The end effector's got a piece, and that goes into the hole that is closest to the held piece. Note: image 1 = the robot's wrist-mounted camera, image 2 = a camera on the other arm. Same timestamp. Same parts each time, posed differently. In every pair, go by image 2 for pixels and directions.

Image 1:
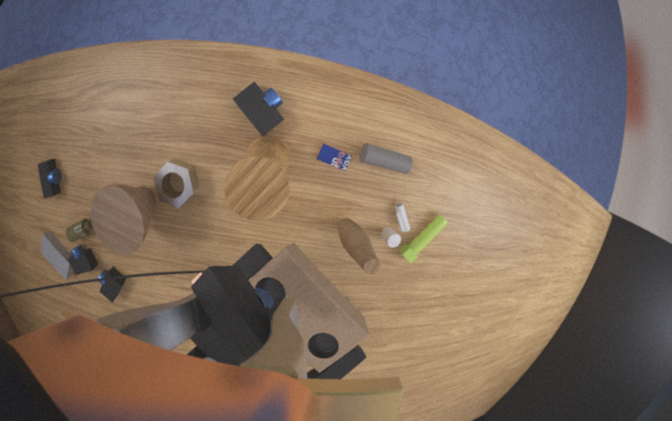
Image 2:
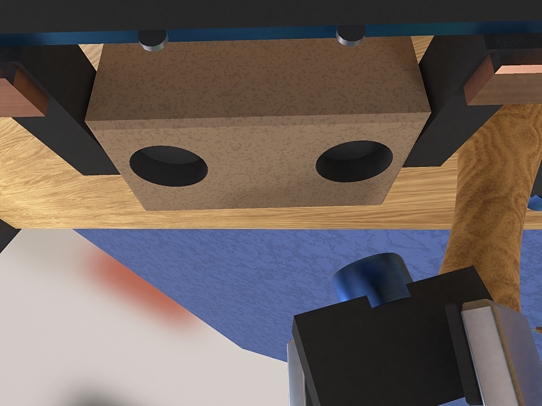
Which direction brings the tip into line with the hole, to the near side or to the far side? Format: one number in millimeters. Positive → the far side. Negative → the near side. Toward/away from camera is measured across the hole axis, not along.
-2.9
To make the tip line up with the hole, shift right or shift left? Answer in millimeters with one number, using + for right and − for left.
+0.9
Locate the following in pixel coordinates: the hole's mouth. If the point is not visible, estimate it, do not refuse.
(353,163)
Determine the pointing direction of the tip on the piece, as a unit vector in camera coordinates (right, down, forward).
[-0.26, -0.83, 0.49]

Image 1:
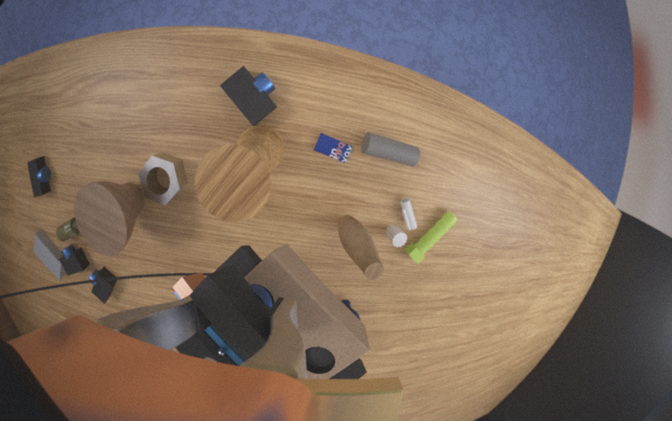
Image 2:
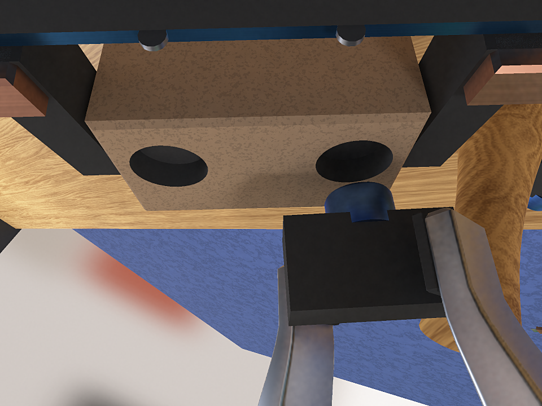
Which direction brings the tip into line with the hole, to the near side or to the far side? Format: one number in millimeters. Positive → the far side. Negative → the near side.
-4.9
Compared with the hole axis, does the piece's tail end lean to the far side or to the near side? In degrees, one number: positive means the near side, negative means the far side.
+1
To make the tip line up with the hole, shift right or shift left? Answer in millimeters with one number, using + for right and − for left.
+0.4
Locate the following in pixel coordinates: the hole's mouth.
(353,163)
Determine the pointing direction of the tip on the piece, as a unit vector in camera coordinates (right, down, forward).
[-0.05, -0.87, 0.48]

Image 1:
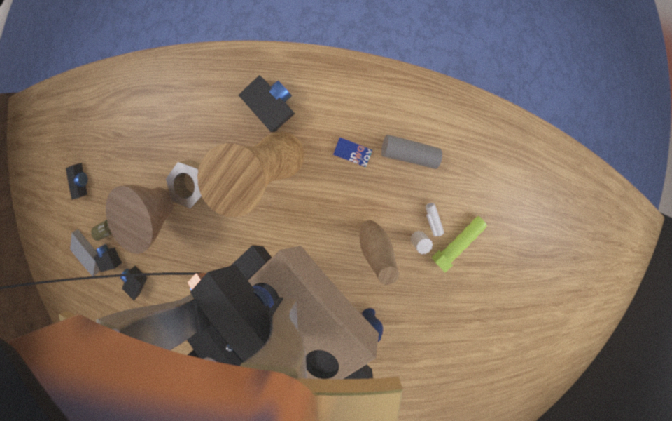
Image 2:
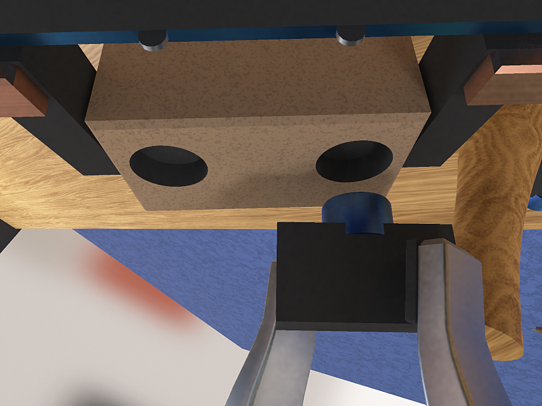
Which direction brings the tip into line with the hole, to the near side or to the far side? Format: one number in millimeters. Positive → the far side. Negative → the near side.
-3.7
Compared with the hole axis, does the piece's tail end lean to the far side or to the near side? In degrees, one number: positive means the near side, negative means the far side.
-2
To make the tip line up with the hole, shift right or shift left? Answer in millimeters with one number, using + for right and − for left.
+1.1
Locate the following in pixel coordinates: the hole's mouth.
(353,163)
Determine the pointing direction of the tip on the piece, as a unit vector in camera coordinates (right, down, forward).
[0.02, -0.91, 0.42]
